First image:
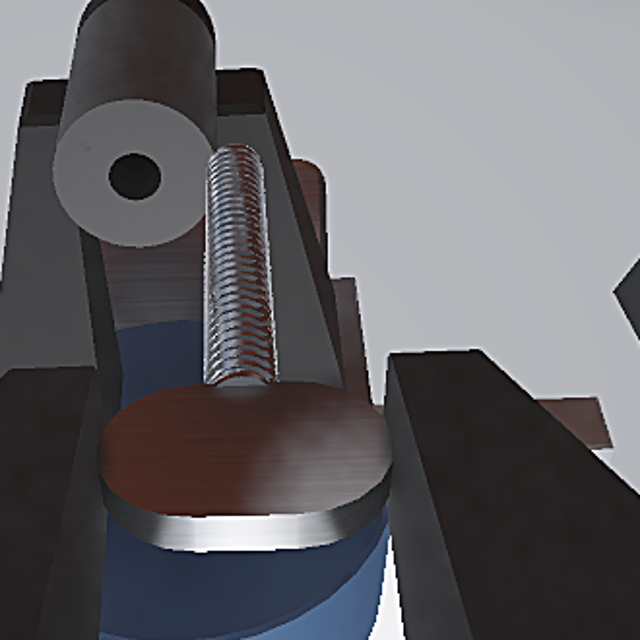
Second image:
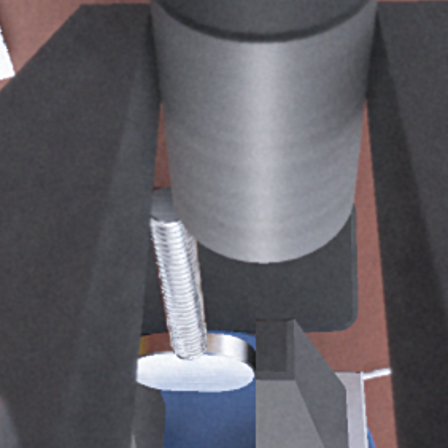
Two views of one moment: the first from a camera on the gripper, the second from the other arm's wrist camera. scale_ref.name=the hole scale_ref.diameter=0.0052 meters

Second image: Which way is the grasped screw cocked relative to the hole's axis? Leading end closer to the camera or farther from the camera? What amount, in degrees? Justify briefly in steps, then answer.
Leading end at (169, 203)
30 mm back along its center line: (187, 332)
If it were straight, that would be at (186, 348)
The difference has a component of 15.5 px farther from the camera
At about 6.83 px/mm, that's 15.5 / 6.83 = 2.3 mm
Its back end leans asin(2.3 / 30) = 4° that way, so its leading end points closer to the camera
So: closer, 4°
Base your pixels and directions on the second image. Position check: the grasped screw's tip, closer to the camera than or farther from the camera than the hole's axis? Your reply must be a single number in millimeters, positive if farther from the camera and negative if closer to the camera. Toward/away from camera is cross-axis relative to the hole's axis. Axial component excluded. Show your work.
Leading end at (169, 203), hole at (262, 187)
Gap along the axis ≈ 11.0 mm
Pushed straight in, it lands at (160, 132)
Its miss has a component of 61.7 px farther from the camera
Scale that way ≈ 8.06 px/mm
Offset = 61.7 / 8.06 = 7.7 mm
So: 7.7
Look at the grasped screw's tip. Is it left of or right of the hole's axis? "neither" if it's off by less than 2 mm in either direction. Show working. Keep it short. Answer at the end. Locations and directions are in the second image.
Leading end at (169, 203), hole at (262, 187)
Gap along the axis ≈ 11.0 mm
Pushed straight in, it lands at (160, 132)
Its miss has a component of 98.4 px left
Scale that way ≈ 10.74 px/mm
Offset = 98.4 / 10.74 = 9.2 mm
So: left
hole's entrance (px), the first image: (134, 177)
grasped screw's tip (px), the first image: (234, 168)
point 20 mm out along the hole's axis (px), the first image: (124, 299)
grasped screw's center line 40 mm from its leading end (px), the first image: (244, 470)
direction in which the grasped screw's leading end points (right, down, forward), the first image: [0.04, -0.67, 0.74]
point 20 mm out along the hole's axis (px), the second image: (262, 307)
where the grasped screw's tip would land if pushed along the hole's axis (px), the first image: (232, 107)
